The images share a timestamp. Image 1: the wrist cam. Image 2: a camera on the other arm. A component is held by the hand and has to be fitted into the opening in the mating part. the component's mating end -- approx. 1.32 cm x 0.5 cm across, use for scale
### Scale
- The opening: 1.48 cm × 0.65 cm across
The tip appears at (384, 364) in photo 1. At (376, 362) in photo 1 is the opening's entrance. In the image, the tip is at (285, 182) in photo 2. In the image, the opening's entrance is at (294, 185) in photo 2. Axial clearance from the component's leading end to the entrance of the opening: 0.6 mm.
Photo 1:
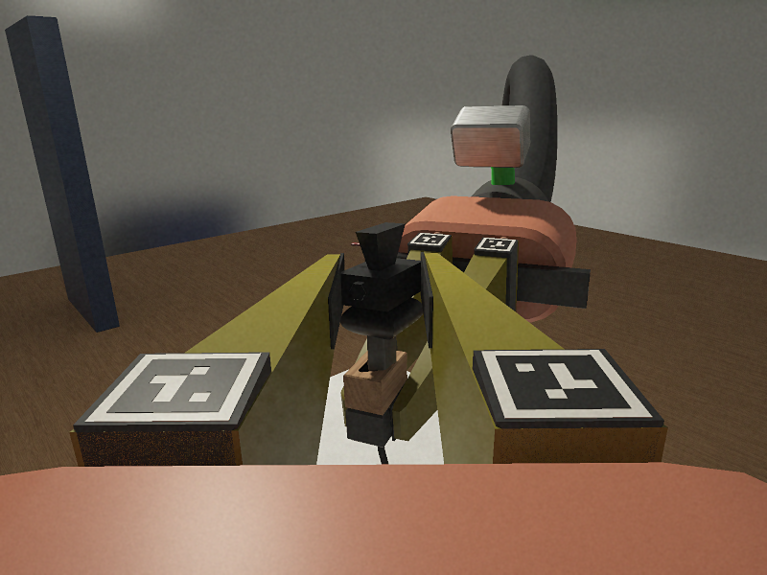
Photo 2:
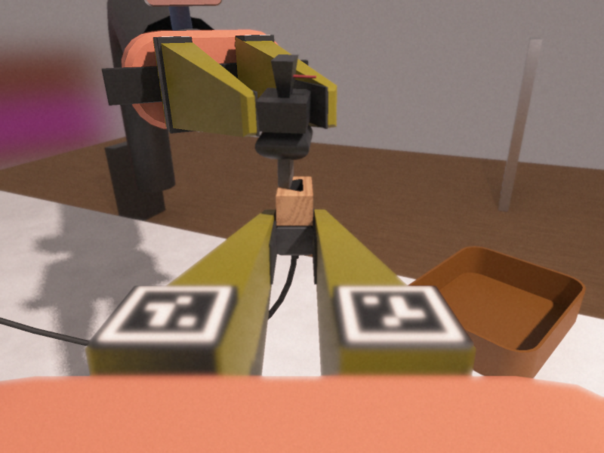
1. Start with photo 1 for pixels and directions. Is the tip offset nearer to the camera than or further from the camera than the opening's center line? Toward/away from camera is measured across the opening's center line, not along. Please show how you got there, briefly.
Photo 1: tip at (384, 364), opening at (376, 362)
Photo 2: tip at (285, 182), opening at (294, 185)
Let g be the gap along the axis, d the offset away from photo 1's camera, and s the offset to the right in photo 1
s ≈ 2.7 mm
In photo 1 it looks -0.6 mm out along the axis: 0.88 g + 0.47 d = -0.6
In photo 2 it looks 0.9 mm out along the axis: 0.95 g - 0.29 d - 0.13 s = 0.9
Solving: g = 0.6 mm, d = -2.4 mm
=> Nearer
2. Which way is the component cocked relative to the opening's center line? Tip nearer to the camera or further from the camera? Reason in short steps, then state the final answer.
Tip at (384, 364)
30 mm back along its center line: (382, 273)
If it were straight, that would be at (381, 275)
The difference has a component of 2.1 px further from the camera
At about 1.05 px/mm, that's 2.1 / 1.05 = 2.0 mm
Its back end leans asin(2.0 / 30) = 4° that way, so its tip points nearer to the camera
=> Nearer
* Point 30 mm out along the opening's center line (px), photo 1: (372, 275)
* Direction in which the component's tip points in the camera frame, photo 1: [0.02, 0.96, 0.28]
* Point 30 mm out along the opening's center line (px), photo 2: (294, 102)
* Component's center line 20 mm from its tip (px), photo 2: (285, 130)
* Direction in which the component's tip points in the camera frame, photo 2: [-0.02, 0.88, 0.47]
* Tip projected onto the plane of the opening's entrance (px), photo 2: (285, 184)
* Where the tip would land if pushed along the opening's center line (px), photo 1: (384, 365)
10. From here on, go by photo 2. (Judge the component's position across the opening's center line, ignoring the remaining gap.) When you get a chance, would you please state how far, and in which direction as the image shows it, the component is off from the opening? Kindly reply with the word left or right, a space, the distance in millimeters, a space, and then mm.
left 3.5 mm
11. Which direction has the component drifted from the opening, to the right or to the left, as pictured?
It has drifted to the left.
